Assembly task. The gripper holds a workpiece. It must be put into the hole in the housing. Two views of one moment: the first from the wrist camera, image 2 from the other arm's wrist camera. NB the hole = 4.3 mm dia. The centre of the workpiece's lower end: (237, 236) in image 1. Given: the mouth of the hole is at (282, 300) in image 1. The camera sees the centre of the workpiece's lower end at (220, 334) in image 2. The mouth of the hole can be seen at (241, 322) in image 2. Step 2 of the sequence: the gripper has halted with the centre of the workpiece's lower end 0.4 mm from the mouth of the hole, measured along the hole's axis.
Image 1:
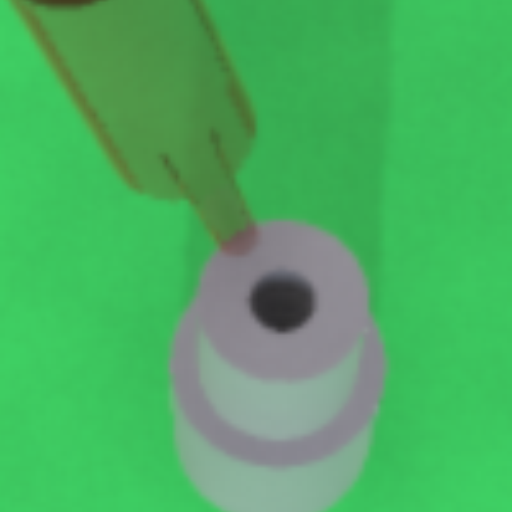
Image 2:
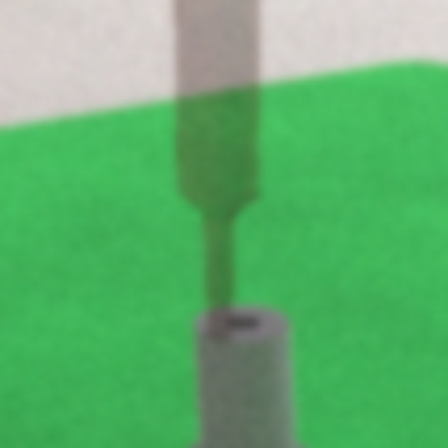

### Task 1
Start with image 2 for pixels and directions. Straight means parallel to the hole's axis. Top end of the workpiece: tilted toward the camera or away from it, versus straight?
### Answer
Toward
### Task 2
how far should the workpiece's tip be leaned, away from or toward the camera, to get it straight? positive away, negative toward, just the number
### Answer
-12°
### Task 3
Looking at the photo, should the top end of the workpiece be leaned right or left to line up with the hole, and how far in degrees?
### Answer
Left, 2°
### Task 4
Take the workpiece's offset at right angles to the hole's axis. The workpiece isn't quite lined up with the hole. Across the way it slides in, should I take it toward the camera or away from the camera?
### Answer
away
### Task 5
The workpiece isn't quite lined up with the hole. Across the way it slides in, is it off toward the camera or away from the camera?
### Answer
toward
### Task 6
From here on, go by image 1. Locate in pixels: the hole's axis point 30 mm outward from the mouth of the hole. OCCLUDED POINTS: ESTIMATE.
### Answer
(295, 145)
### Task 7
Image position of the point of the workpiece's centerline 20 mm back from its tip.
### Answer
(172, 116)
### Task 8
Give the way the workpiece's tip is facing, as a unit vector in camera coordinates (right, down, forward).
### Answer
[0.35, 0.35, 0.87]
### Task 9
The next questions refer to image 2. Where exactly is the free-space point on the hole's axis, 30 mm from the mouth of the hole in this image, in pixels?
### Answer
(228, 62)
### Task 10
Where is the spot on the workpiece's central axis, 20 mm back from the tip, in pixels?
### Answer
(218, 170)
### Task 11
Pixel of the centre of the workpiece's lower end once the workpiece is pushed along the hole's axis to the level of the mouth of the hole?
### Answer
(220, 338)
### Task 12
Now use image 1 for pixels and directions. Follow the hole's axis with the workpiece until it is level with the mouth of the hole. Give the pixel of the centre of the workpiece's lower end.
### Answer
(237, 238)
